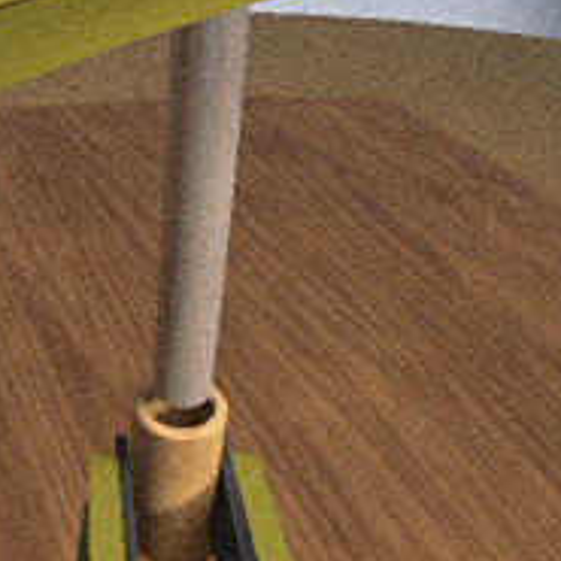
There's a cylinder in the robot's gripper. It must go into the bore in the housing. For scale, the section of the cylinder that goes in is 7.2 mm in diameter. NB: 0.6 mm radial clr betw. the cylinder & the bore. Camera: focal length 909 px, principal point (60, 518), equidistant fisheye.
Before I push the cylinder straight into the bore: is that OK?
Yes. It's lined up and straight, so guide it straight in.
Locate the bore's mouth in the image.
(180, 403)
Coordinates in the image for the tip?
(180, 393)
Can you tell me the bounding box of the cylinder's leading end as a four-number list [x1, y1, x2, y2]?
[158, 379, 202, 408]
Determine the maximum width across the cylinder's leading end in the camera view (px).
44
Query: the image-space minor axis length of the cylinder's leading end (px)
28
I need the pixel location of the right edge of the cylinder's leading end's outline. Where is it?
(202, 395)
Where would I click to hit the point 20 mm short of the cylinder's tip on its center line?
(192, 253)
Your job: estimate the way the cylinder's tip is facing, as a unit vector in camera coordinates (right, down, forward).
[0.02, 0.66, 0.75]
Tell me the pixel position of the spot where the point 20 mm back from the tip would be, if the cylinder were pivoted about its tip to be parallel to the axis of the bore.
(194, 254)
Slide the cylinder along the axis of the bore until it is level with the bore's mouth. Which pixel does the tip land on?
(179, 405)
